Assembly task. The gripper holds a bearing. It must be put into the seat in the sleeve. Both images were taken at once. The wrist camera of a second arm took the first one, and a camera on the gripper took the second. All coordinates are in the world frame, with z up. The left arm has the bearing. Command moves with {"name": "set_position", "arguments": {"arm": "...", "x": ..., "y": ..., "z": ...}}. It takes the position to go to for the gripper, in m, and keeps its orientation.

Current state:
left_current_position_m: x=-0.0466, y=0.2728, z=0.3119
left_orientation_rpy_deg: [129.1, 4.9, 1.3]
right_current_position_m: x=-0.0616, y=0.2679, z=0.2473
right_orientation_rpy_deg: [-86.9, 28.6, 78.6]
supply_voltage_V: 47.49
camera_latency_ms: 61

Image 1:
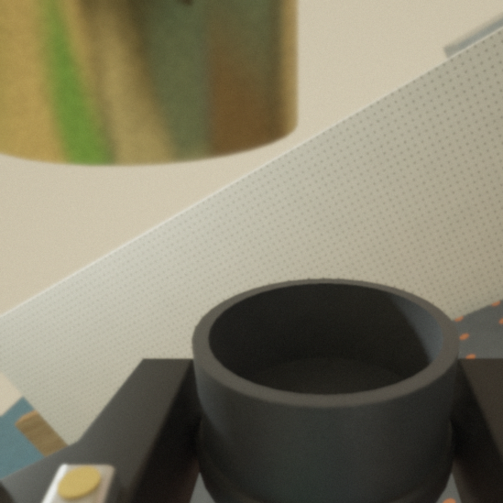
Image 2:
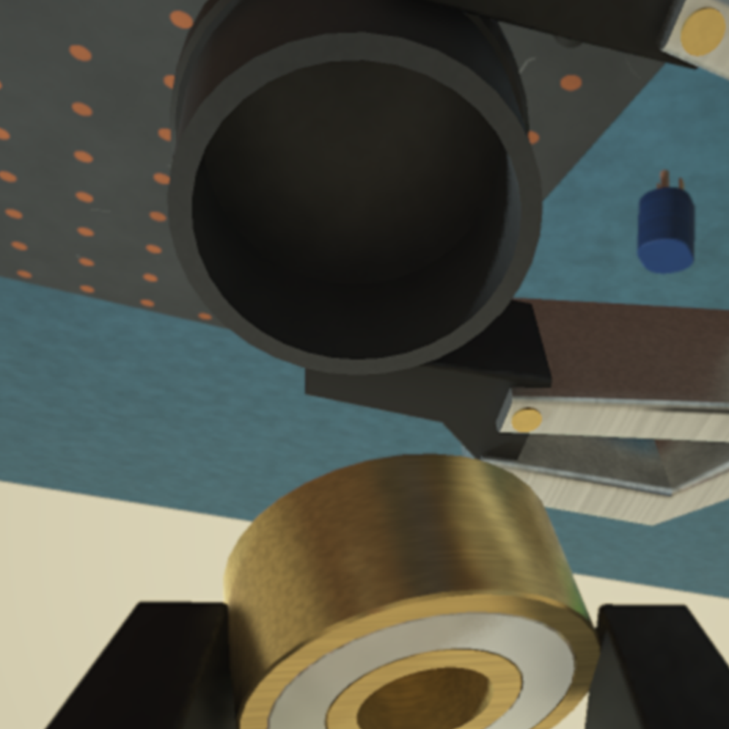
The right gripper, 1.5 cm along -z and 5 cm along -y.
{"name": "set_position", "arguments": {"arm": "right", "x": -0.0616, "y": 0.2179, "z": 0.2323}}
